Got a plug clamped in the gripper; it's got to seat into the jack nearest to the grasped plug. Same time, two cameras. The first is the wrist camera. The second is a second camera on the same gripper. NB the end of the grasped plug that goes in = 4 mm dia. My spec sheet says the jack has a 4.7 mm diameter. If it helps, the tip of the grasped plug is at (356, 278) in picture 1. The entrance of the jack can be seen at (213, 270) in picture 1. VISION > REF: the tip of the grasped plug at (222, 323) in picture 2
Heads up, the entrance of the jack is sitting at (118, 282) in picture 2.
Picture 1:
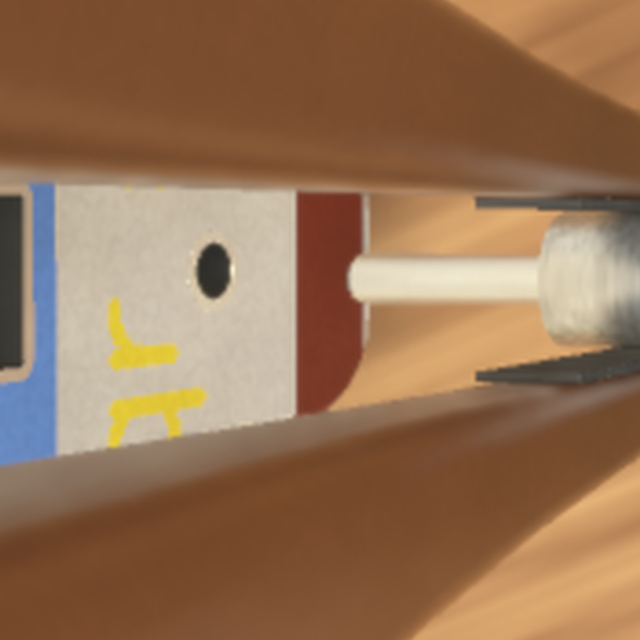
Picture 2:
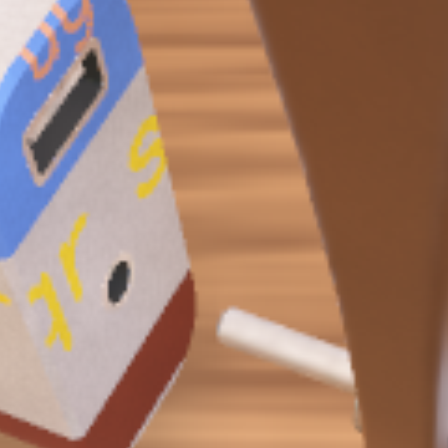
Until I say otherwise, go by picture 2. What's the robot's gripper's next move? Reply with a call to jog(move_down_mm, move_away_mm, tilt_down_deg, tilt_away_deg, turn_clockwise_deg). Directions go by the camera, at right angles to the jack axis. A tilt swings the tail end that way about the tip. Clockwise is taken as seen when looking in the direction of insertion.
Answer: jog(-0.3, 0.5, -1, -1, 0)
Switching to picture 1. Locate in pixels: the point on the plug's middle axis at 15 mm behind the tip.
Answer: (531, 279)
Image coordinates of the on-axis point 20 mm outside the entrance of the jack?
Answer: (436, 272)
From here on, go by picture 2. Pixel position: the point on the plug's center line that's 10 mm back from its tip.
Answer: (306, 355)
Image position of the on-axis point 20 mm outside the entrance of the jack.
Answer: (282, 342)
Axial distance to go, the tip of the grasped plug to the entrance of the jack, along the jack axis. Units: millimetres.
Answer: 13.1 mm
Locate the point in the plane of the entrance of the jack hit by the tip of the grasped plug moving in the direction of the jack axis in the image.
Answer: (115, 284)
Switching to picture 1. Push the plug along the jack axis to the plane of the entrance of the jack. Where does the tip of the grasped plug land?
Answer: (211, 276)
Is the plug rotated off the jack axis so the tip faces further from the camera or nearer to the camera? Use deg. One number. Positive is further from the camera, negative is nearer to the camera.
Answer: -1
